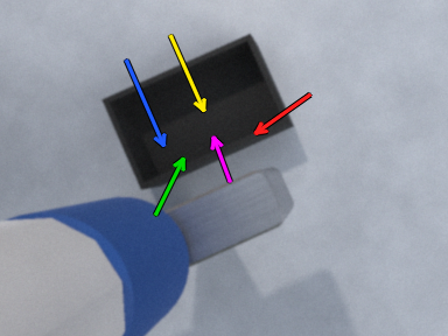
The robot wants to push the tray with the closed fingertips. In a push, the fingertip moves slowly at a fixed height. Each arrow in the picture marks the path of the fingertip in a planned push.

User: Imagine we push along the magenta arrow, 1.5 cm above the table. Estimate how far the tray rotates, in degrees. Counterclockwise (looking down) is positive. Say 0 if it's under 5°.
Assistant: 0

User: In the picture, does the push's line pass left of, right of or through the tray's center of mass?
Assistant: Through it

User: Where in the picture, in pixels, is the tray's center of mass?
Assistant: (204, 114)

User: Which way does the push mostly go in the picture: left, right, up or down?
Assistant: up

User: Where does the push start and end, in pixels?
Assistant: From (229, 181) to (213, 137)
